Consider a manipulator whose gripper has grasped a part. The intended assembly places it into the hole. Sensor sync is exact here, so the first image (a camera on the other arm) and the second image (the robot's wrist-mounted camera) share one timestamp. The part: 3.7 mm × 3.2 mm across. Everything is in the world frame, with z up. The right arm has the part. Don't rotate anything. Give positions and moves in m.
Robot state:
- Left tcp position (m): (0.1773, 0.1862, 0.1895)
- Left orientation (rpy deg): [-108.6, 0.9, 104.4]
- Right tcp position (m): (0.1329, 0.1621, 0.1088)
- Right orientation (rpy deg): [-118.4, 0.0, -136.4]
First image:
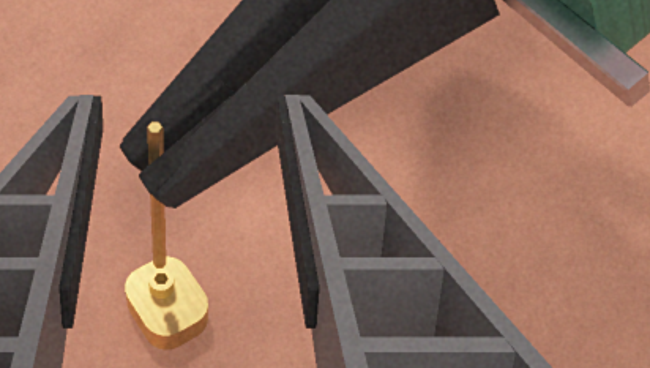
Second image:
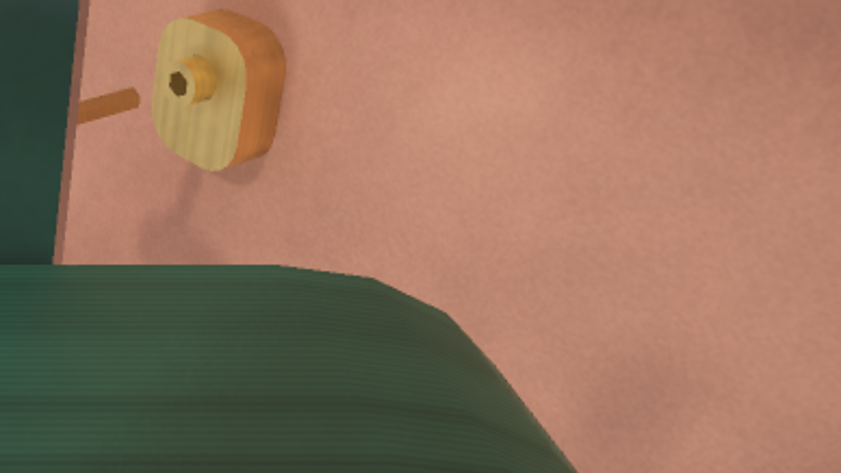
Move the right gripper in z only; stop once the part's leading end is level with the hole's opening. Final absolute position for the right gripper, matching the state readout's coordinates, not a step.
(0.1329, 0.1621, 0.1002)
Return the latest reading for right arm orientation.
[-118.4, 0.0, -136.4]
